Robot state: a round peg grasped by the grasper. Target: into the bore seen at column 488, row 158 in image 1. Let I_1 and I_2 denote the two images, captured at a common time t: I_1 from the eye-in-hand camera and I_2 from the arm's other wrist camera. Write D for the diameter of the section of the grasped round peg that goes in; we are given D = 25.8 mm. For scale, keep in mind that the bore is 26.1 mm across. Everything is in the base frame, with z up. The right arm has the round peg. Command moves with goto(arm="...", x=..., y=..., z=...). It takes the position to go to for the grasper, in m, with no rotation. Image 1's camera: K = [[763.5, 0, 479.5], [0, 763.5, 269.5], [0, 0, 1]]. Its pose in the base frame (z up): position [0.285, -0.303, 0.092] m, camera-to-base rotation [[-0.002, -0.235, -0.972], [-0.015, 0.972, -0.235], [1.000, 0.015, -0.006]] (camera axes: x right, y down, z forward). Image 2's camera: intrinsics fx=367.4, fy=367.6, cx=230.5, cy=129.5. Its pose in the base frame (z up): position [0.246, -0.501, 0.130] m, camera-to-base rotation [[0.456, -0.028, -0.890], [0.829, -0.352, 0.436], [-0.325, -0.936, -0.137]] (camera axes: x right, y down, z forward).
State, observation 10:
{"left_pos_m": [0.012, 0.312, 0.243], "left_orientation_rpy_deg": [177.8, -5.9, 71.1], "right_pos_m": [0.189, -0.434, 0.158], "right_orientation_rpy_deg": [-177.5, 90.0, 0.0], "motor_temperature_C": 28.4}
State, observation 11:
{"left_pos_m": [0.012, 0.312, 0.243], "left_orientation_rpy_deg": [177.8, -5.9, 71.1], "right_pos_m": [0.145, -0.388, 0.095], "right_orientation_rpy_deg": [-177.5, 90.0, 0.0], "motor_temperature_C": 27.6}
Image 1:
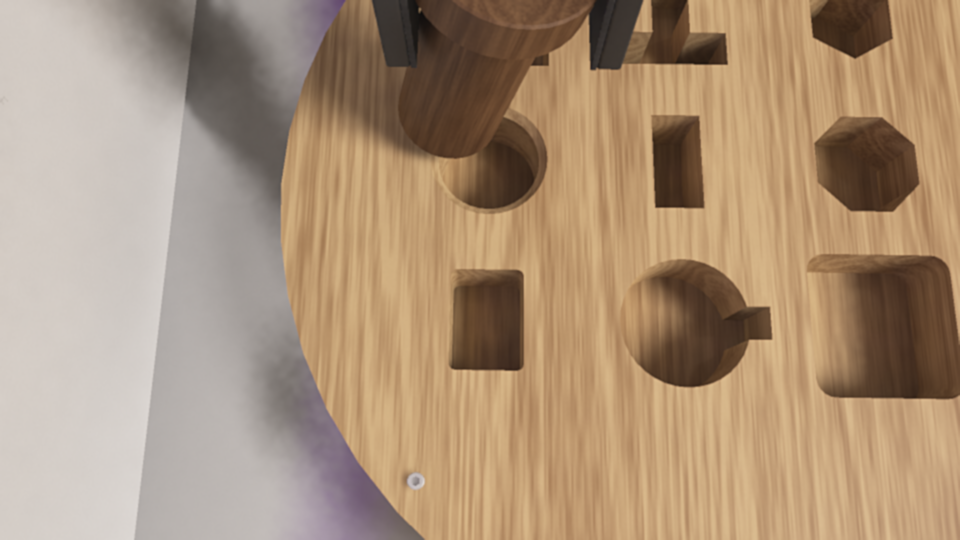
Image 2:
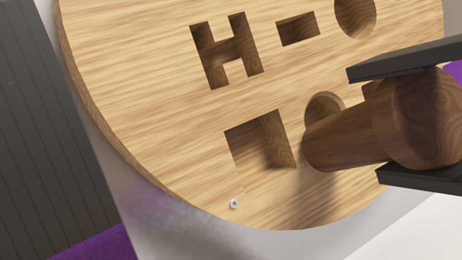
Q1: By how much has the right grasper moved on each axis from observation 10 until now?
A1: [-0.044, 0.046, -0.063]
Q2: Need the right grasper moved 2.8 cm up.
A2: goto(arm="right", x=0.145, y=-0.388, z=0.123)
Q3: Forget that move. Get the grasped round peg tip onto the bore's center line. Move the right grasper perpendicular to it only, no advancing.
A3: goto(arm="right", x=0.145, y=-0.378, z=0.106)
